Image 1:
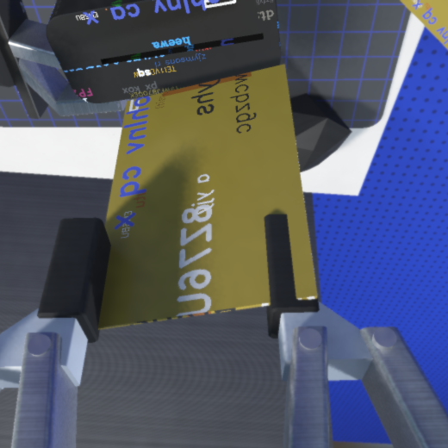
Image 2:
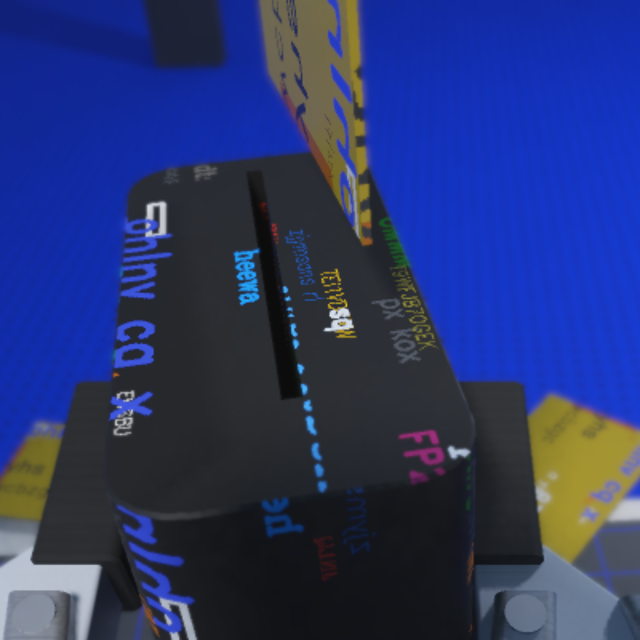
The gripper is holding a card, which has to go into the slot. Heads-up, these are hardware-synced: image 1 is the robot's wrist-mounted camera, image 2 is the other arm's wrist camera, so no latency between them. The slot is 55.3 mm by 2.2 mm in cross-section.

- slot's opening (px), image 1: (180, 49)
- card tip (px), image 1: (203, 83)
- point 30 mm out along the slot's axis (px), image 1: (176, 106)
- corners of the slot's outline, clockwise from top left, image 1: (100, 59), (262, 33), (263, 39), (103, 64)
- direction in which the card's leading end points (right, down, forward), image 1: [-0.02, -0.80, 0.60]
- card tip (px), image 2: (310, 143)
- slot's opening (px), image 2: (269, 262)
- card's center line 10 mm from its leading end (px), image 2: (301, 54)
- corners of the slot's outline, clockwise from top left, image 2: (246, 172), (261, 170), (303, 395), (280, 398)
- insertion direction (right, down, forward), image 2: [0.04, 0.76, 0.65]
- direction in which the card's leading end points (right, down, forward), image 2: [0.04, 0.76, 0.65]
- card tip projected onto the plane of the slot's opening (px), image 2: (319, 231)
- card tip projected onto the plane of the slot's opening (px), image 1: (204, 64)

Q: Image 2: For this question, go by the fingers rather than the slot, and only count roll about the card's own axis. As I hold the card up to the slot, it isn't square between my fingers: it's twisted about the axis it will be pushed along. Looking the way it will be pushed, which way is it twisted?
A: Counterclockwise

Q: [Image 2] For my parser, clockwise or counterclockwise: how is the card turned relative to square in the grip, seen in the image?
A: counterclockwise

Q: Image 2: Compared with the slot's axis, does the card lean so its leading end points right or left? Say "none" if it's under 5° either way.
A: none

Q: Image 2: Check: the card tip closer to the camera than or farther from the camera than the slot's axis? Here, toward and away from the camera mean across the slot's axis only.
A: farther

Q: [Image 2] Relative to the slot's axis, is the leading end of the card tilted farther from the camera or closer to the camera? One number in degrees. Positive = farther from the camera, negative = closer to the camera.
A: 0.0

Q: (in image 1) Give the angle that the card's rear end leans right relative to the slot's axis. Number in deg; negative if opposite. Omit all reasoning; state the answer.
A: 0.0
